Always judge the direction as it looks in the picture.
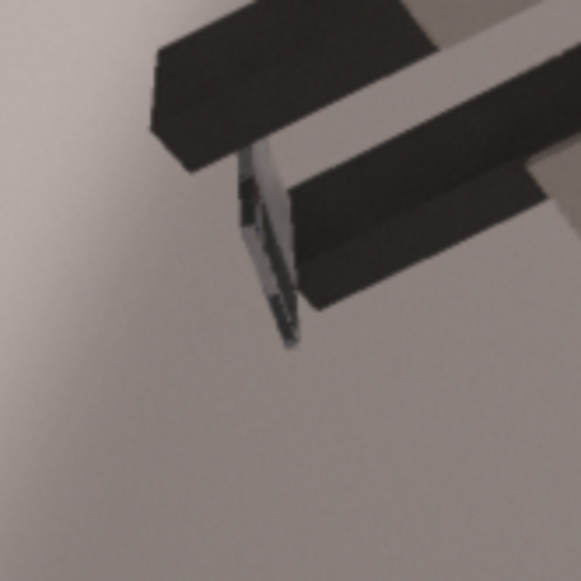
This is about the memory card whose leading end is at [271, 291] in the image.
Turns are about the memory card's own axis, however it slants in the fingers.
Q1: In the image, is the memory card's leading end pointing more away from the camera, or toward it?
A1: toward
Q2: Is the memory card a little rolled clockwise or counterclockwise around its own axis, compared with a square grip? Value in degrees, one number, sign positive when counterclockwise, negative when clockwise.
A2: -18
